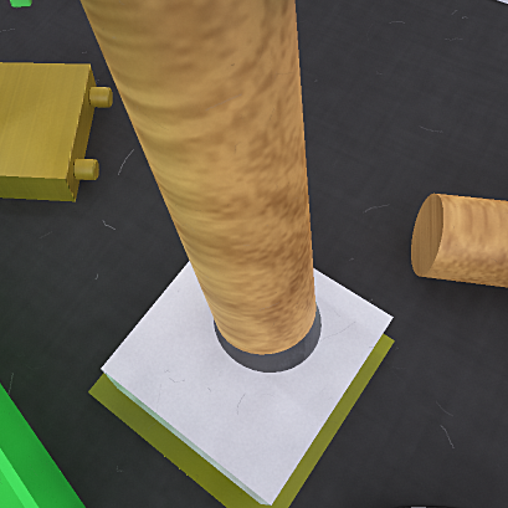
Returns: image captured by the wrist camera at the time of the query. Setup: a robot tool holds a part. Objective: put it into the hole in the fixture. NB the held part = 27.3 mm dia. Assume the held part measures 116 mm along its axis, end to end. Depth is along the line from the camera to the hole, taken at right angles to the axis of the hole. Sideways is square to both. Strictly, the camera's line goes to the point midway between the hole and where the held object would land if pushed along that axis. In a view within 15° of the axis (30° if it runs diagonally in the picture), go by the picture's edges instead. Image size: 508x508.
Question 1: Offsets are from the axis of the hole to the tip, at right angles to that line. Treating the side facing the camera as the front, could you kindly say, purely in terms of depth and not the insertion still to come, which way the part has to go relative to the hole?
Toward the front
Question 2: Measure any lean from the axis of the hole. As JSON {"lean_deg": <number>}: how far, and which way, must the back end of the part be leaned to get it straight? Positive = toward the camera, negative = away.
{"lean_deg": 5}
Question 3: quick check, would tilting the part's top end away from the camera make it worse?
yes
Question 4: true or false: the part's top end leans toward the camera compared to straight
false
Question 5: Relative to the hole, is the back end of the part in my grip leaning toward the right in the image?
No
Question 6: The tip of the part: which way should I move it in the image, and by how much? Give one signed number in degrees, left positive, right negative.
14°
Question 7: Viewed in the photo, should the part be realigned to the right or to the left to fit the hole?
Right
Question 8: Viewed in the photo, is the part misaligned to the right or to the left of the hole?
Left
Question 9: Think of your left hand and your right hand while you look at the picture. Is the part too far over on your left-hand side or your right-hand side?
It's too far over on the left-hand side.
